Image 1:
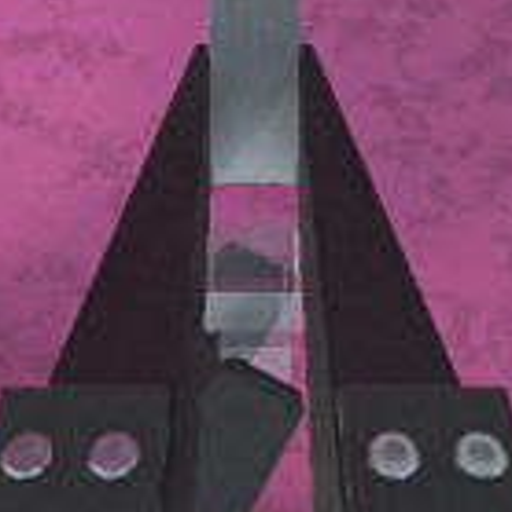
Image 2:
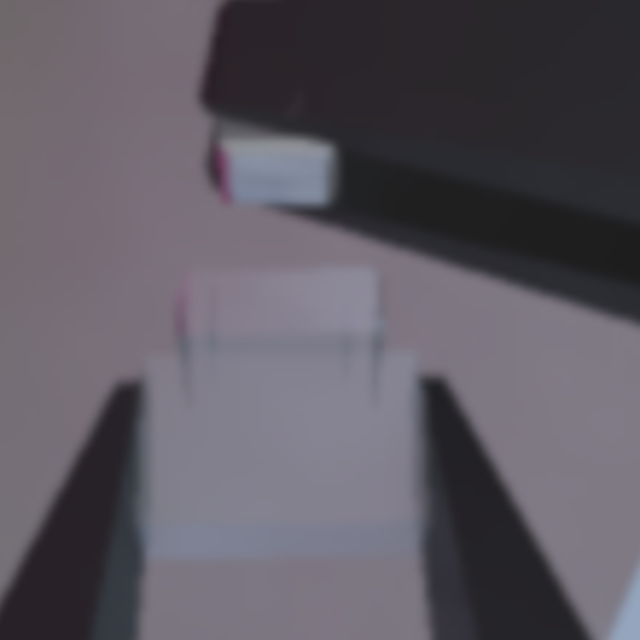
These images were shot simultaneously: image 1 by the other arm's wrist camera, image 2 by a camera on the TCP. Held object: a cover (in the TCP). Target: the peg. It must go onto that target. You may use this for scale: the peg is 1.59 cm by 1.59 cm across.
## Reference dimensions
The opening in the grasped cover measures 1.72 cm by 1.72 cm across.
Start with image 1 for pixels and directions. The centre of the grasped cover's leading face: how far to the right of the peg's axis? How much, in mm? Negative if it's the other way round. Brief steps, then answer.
Leading end at [254, 251], peg at [254, 164]
Gap along the axis ≈ 20.0 mm
Pushed straight on, it lands at [254, 164]
Its miss has a component of 0.0 px to the right
Scale that way ≈ 5.16 px/mm
Offset = 0.0 / 5.16 = 0.0 mm
Answer: 0.0
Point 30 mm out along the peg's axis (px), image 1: [254, 292]
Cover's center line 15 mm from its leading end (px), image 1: [254, 312]
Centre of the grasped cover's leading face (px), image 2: [280, 312]
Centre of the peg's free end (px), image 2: [278, 179]
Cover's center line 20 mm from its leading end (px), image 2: [282, 459]
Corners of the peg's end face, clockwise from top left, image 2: [228, 154], [327, 153], [325, 203], [232, 204]
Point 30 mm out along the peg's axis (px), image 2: [281, 384]
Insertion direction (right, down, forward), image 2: [-0.01, -0.87, 0.49]
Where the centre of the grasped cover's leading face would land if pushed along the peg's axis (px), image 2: [278, 179]
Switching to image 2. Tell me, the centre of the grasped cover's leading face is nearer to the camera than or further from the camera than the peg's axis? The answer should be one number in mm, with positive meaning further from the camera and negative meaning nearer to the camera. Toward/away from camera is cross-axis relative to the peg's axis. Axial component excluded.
0.0
